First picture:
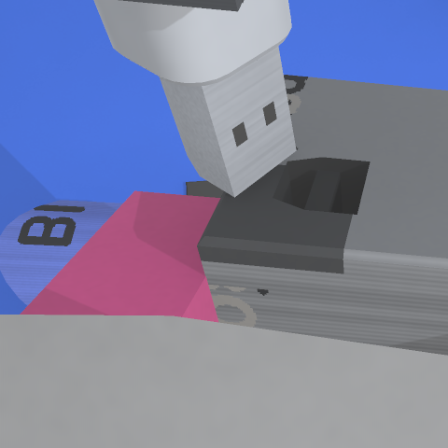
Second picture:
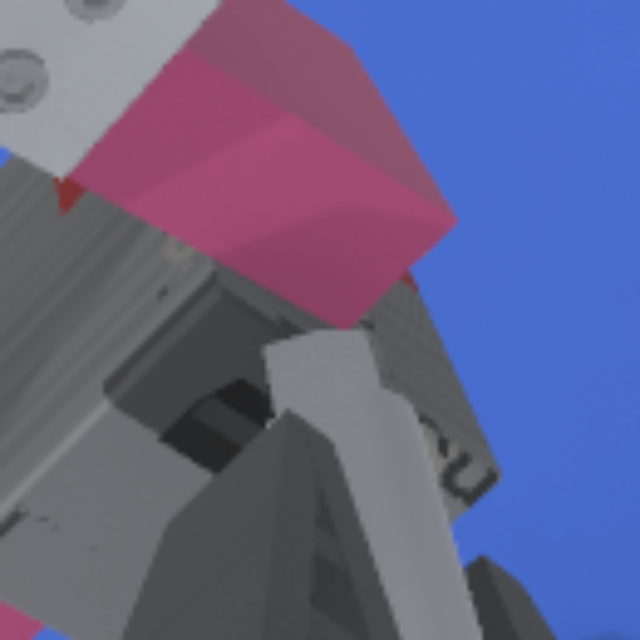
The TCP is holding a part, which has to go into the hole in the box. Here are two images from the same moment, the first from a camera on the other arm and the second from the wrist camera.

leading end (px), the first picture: (238, 158)
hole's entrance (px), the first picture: (322, 182)
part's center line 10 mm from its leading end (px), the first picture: (211, 60)
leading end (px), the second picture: (326, 375)
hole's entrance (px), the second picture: (234, 431)
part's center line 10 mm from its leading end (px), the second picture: (342, 450)
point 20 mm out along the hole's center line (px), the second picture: (288, 614)
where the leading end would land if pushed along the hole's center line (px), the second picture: (323, 368)
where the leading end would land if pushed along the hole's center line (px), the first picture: (239, 166)

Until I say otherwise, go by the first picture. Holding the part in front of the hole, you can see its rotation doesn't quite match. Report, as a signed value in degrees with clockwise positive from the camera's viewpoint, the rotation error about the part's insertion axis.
+31 degrees

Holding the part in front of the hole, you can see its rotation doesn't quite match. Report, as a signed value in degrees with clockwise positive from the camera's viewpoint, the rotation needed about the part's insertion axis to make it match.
-31 degrees

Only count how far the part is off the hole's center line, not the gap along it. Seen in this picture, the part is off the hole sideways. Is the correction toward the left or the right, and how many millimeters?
Toward the right, 7 mm

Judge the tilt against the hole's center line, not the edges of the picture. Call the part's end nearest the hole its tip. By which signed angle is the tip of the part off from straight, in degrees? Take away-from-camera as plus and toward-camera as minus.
+8°

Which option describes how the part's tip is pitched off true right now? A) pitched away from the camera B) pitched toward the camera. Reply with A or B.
A

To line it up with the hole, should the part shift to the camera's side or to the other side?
the camera's side

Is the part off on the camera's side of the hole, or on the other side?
the other side

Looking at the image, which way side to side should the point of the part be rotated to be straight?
Left

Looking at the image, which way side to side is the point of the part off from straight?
Right

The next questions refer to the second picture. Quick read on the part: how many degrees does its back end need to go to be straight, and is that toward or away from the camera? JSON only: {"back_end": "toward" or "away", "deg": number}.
{"back_end": "away", "deg": 7}

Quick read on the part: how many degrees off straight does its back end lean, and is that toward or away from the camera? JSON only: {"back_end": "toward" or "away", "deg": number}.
{"back_end": "toward", "deg": 7}

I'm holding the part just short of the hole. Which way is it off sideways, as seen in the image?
Right.
